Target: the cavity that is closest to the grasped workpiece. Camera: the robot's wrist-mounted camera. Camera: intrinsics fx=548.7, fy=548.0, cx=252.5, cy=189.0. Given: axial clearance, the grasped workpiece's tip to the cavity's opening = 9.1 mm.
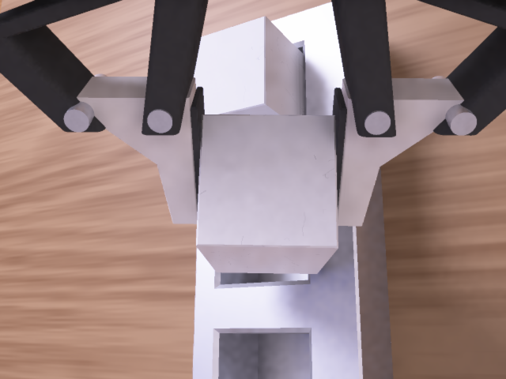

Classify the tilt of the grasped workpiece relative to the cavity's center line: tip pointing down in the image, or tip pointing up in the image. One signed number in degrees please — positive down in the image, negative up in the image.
10
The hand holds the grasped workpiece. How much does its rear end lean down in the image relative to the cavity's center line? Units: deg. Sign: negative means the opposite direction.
-10
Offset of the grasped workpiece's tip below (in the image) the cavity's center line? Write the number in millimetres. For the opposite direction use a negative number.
-2.7
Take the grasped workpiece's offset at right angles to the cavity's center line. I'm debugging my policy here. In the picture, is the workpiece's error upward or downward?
Upward
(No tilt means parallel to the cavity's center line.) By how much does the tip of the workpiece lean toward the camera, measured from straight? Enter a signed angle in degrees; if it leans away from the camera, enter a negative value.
-27°
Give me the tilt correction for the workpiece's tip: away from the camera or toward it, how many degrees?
Toward the camera, 27°
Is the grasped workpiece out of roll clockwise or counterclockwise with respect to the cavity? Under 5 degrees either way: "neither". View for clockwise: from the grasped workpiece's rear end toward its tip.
neither
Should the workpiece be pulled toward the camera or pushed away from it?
pushed
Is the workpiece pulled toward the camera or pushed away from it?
pulled
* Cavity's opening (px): (259, 232)
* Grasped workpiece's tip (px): (267, 224)
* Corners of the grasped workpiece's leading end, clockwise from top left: (219, 176), (315, 177), (316, 274), (216, 272)
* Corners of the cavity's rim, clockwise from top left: (219, 191), (303, 178), (305, 279), (217, 284)
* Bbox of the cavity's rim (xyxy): [217, 178, 305, 284]
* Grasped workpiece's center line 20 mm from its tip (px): (267, 206)
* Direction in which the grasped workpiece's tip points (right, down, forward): [0.02, 0.26, 0.97]
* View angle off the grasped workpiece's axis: 11 degrees
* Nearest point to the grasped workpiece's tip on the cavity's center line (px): (243, 226)
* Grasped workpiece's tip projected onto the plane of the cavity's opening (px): (282, 230)
